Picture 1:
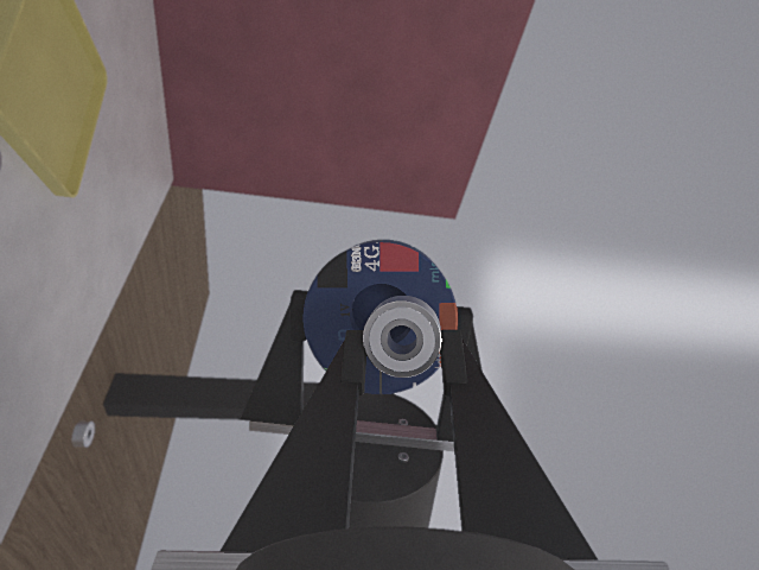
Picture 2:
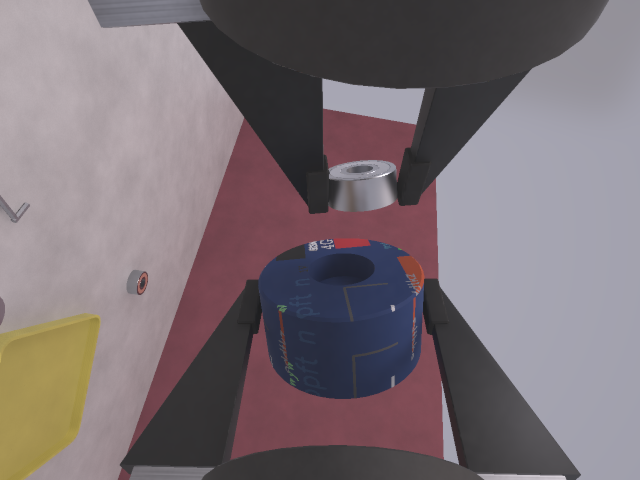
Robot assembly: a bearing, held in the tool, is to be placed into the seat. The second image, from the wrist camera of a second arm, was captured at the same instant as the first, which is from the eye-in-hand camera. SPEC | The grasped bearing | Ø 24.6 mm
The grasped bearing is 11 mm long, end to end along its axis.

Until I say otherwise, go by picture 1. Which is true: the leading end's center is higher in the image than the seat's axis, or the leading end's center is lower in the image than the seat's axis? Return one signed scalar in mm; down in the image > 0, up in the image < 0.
-0.1
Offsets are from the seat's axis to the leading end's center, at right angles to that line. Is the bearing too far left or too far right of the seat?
right
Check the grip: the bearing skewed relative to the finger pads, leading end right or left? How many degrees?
right, 3 deg
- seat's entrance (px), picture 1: (381, 315)
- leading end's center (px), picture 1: (403, 331)
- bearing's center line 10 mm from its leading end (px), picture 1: (401, 339)
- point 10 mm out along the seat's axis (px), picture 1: (380, 321)
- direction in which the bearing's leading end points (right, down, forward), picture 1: [0.11, -0.13, 0.99]
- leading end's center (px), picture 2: (362, 198)
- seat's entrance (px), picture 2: (341, 268)
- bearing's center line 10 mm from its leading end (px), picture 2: (359, 171)
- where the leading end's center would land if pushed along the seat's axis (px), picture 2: (363, 266)
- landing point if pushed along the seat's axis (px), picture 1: (403, 315)
